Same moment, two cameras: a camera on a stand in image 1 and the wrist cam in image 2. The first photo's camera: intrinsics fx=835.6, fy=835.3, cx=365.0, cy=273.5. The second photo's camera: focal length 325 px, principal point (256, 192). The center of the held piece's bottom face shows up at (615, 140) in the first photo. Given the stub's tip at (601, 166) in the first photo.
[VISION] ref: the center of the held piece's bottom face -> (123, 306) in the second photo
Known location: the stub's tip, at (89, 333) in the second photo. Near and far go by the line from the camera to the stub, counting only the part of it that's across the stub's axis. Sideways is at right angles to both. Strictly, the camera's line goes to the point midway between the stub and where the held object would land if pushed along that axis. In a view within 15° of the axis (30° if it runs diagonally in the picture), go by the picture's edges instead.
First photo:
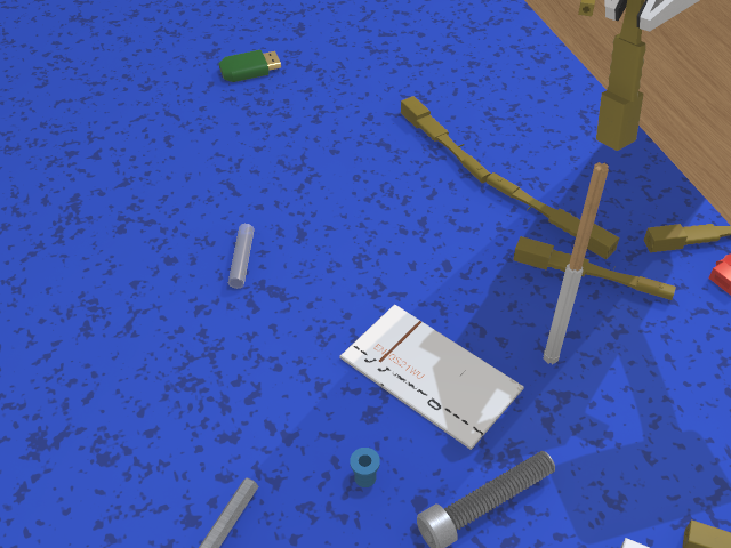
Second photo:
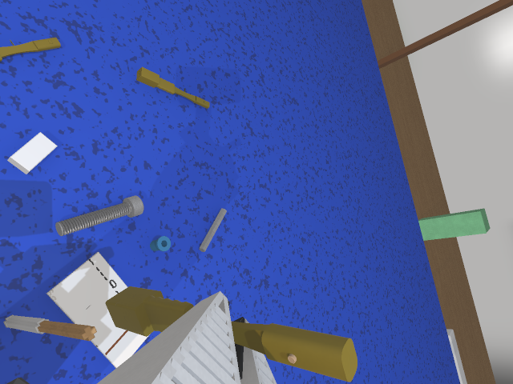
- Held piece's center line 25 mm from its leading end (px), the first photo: (624, 83)
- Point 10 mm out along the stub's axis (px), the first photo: (606, 147)
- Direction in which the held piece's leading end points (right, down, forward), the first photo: [0.08, 0.73, 0.67]
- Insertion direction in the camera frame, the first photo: [0.01, 0.66, 0.75]
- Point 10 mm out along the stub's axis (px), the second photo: (99, 334)
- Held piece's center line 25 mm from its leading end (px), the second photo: (160, 314)
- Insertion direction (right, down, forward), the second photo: [-0.73, 0.22, 0.65]
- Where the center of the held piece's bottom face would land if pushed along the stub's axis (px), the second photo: (98, 305)
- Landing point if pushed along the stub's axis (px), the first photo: (603, 184)
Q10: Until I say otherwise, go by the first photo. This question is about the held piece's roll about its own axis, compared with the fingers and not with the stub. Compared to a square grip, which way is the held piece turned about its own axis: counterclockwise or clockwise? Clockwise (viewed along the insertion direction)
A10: Clockwise
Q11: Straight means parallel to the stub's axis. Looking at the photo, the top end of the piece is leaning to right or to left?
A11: left
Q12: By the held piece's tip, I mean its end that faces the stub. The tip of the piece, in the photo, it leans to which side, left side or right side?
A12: right
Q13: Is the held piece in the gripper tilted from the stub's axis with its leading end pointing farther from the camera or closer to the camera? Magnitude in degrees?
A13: 4° closer
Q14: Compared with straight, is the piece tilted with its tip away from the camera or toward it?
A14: It's tilted with its tip toward the camera.
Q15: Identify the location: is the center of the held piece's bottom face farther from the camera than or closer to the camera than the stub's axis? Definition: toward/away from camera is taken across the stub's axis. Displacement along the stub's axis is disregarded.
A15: Closer
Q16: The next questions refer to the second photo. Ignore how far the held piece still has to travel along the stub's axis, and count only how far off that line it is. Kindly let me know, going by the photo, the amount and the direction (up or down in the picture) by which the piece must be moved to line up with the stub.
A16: Down, 11 mm
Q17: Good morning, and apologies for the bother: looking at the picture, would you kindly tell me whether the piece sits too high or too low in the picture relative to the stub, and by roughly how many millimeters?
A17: Too high, by 11 mm
